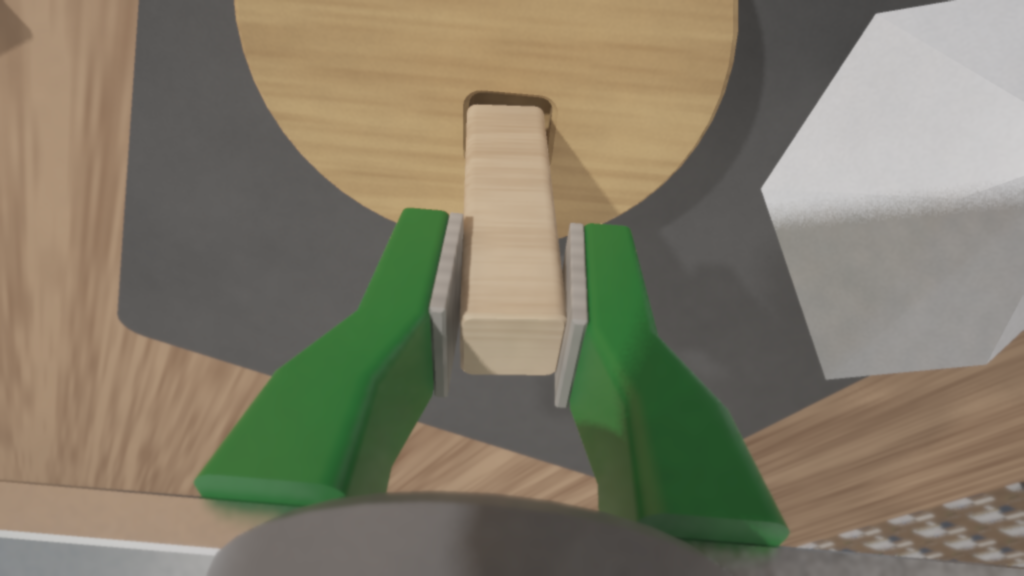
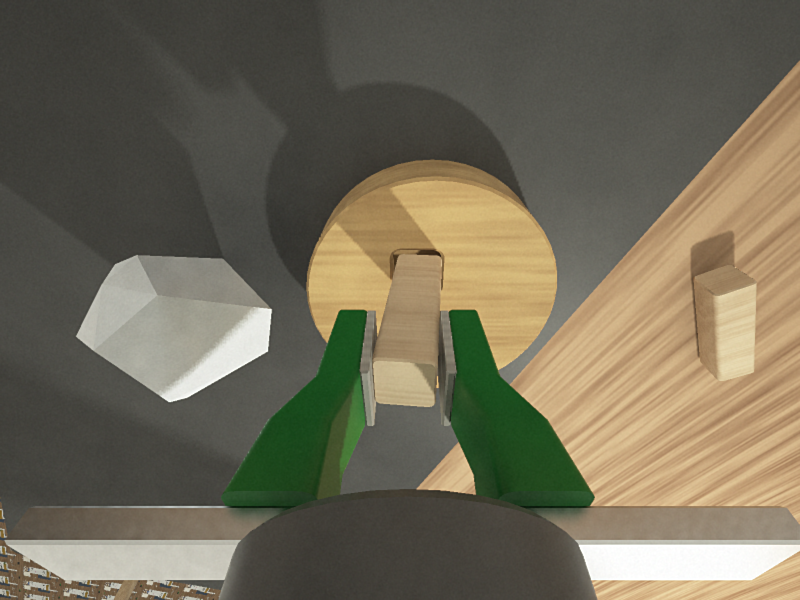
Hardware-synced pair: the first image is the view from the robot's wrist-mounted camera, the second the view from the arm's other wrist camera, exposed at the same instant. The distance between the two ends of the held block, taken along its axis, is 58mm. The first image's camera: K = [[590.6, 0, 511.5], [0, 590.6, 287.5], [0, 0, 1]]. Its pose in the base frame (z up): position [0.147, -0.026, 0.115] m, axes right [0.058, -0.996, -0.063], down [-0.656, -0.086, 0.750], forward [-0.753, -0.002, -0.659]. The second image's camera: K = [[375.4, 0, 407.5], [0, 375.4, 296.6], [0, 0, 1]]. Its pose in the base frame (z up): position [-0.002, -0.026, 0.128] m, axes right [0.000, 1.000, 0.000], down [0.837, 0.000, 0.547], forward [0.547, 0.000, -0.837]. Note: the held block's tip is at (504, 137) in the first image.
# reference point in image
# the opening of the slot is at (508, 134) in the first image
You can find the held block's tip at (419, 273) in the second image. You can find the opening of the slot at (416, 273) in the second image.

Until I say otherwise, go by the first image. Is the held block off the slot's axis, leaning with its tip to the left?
Yes
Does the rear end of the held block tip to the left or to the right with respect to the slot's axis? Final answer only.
Right
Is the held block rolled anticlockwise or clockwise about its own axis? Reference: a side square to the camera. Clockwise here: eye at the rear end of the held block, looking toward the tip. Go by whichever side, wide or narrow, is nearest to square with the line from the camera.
Clockwise
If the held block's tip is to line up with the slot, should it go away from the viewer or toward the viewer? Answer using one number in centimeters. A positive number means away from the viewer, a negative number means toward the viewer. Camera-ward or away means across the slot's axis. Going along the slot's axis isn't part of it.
-0.03
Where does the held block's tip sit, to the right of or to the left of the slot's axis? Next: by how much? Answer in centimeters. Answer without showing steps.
Left, 0.10 cm
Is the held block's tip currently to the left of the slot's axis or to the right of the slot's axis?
Left
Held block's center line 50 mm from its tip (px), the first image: (510, 310)
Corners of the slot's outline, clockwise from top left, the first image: (468, 94), (553, 101), (545, 170), (468, 163)
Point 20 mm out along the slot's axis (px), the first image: (502, 191)
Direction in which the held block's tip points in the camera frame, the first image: [-0.03, -0.76, 0.65]
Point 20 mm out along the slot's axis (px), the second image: (418, 301)
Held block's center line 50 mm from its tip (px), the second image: (407, 363)
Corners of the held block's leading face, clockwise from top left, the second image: (399, 254), (440, 256), (438, 291), (399, 289)
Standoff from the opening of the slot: 0.09 cm
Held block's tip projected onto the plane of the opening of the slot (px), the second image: (419, 272)
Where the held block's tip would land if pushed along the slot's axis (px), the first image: (504, 134)
